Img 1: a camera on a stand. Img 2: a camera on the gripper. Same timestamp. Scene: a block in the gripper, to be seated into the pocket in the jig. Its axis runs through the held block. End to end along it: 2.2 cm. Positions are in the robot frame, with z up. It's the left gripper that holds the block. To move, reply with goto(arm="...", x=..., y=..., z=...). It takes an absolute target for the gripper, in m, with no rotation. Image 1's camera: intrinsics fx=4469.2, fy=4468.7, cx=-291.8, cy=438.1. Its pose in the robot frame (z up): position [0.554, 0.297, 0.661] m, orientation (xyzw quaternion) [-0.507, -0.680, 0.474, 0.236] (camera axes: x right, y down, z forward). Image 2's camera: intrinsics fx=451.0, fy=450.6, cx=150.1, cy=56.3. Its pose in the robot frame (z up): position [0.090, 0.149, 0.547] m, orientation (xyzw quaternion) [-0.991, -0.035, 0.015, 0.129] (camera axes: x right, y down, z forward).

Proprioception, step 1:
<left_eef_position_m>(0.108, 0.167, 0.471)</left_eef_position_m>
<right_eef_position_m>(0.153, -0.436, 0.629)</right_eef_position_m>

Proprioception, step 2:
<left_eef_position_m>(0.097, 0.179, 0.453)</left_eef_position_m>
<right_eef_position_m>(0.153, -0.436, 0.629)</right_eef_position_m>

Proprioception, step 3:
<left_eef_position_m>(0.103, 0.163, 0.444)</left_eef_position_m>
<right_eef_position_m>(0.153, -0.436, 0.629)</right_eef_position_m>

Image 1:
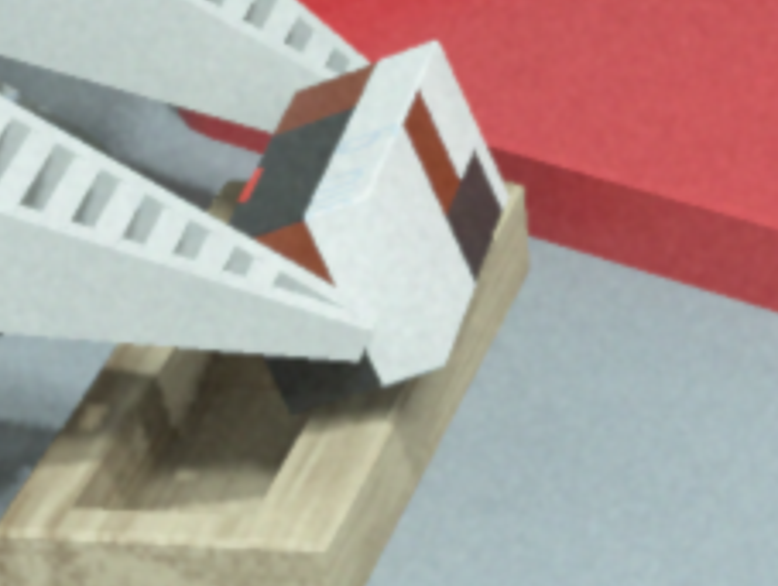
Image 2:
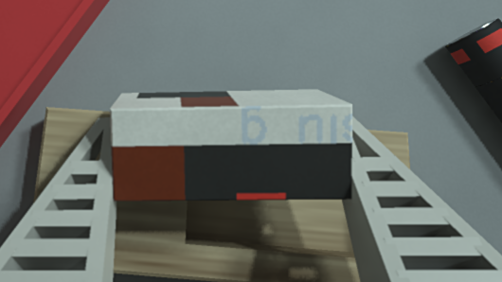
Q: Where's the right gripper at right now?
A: (0.153, -0.436, 0.629)

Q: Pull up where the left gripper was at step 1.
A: (0.108, 0.167, 0.471)

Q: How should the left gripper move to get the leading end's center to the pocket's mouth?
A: goto(arm="left", x=0.121, y=0.146, z=0.439)
